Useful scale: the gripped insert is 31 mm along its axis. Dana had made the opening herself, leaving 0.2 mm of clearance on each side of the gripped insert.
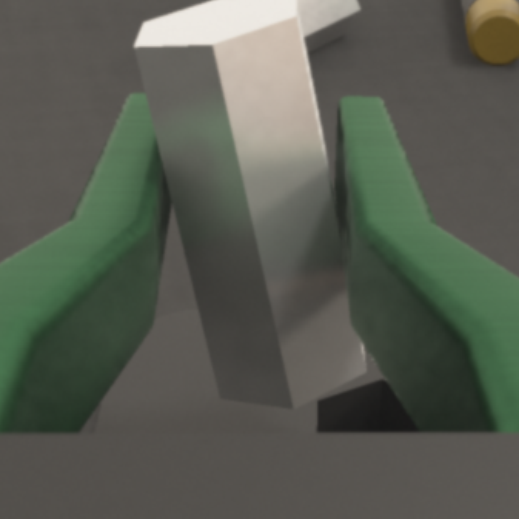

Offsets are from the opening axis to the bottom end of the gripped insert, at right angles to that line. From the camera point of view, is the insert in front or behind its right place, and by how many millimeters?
In front, 4 mm
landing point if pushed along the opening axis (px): (289, 452)
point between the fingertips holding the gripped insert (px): (255, 145)
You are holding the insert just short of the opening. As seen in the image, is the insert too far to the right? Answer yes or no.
No
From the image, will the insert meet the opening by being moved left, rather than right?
No
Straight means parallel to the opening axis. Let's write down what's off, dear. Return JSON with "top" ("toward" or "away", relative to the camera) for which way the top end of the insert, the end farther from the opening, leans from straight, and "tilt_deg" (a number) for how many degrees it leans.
{"top": "away", "tilt_deg": 4.3}
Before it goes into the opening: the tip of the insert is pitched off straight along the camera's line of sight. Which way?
Toward the lens
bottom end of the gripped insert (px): (292, 363)
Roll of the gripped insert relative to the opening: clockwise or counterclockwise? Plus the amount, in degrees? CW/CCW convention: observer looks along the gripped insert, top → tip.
counterclockwise, 2.4°
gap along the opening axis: 10 mm
